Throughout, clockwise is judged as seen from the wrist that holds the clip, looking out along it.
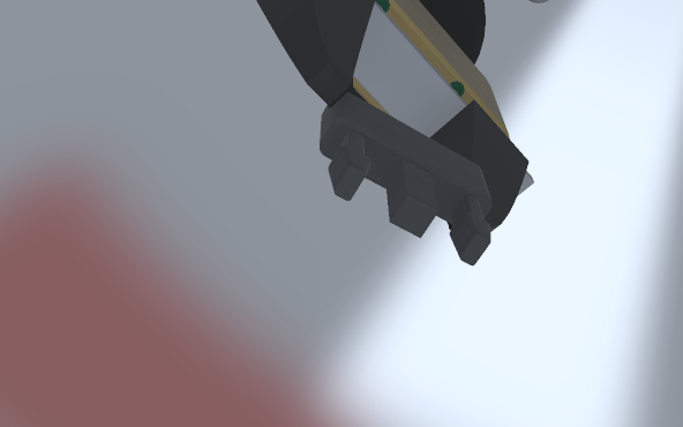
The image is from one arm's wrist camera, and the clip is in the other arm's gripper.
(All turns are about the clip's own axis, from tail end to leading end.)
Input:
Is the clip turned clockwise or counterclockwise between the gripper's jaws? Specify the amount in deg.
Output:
Clockwise, 17°
